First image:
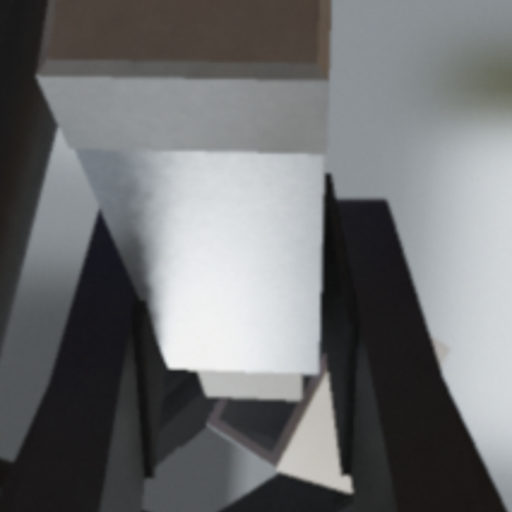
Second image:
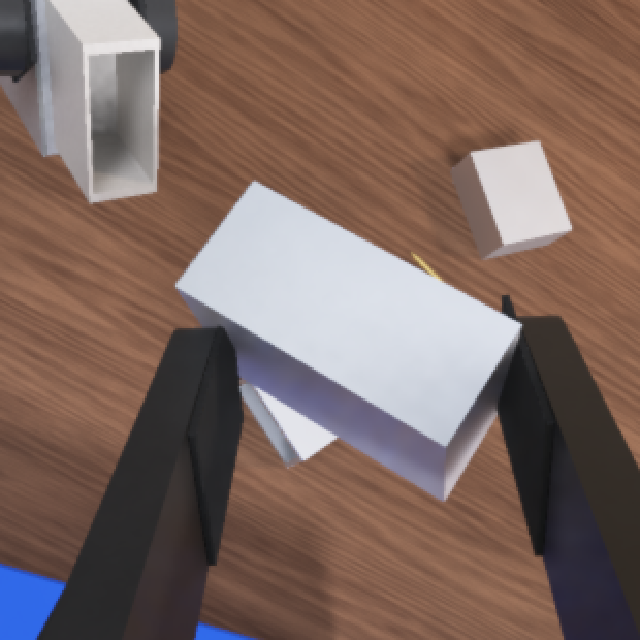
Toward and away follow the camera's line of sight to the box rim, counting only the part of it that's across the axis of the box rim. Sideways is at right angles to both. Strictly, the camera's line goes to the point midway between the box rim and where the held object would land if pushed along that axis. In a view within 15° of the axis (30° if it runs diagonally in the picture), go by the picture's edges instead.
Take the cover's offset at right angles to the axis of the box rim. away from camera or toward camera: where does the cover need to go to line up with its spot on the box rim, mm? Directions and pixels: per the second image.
toward camera, 3.4 mm

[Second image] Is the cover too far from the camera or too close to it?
Too far from the camera, by 3.4 mm.

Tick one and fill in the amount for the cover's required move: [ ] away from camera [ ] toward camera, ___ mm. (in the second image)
Toward camera, 3.4 mm

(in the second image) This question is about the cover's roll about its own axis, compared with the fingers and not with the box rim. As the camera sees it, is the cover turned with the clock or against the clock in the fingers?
against

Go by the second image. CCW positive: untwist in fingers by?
-6.3°

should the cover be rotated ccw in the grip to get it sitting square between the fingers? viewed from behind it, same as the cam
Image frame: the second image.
no

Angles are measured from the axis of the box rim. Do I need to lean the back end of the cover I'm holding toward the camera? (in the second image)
Yes.

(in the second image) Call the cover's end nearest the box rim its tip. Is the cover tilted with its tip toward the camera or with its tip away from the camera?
It's tilted 17.5° with its tip toward the camera.

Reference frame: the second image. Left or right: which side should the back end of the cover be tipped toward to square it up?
Left

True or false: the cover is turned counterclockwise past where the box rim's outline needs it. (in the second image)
True

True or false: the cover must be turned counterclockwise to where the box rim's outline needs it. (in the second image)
False
